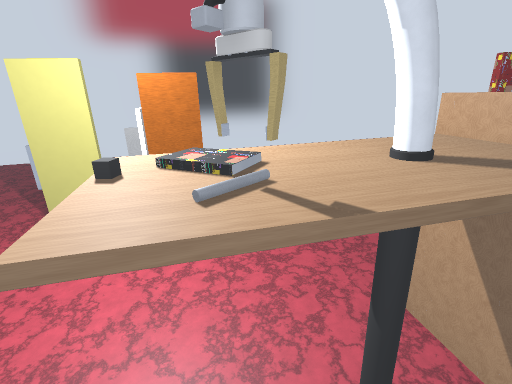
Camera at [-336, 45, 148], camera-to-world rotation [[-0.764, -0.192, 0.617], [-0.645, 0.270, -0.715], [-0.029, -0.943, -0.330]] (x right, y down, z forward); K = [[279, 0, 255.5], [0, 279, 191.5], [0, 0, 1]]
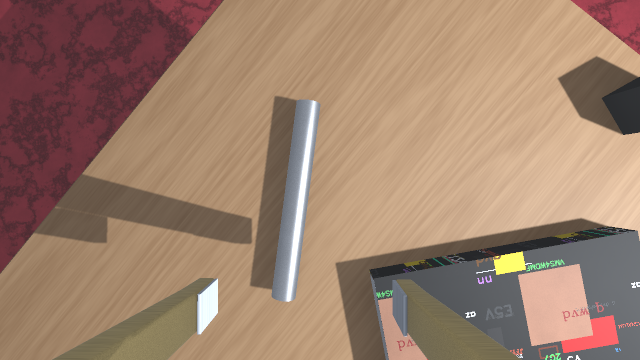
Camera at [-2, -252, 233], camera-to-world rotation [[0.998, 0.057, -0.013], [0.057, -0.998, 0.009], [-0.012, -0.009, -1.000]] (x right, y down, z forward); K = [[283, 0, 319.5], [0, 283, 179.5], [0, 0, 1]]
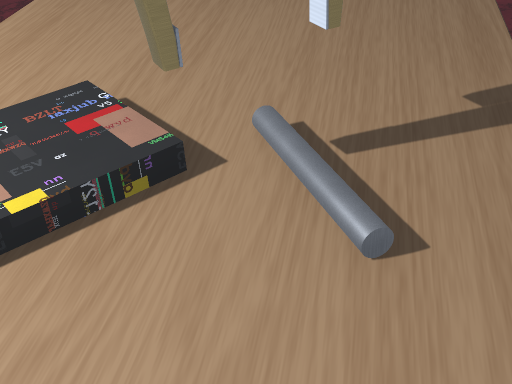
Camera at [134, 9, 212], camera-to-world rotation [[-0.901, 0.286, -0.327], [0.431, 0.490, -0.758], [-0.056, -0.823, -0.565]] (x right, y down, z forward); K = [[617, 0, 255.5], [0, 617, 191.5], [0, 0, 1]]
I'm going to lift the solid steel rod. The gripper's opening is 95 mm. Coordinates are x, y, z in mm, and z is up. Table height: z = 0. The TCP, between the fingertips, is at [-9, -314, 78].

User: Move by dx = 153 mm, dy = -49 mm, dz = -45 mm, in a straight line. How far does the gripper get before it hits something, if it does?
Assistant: All the way

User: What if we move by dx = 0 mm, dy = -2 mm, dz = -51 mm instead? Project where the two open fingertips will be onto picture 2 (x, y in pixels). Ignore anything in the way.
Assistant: [244, 270] and [374, 271]

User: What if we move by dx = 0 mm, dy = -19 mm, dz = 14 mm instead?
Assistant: [205, 345] and [396, 347]
